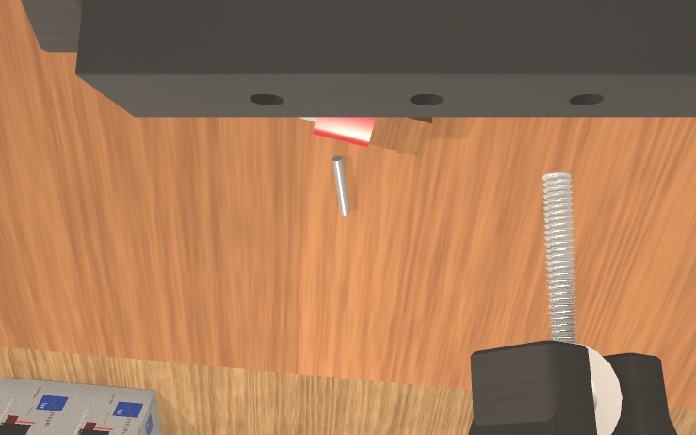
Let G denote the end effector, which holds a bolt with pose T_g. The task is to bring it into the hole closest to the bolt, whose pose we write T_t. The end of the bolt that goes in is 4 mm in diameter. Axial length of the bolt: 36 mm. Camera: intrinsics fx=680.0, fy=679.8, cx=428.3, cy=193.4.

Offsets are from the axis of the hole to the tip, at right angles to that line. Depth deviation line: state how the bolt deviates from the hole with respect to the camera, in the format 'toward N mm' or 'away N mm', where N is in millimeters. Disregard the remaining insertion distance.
away 2 mm
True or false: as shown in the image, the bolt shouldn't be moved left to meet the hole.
True
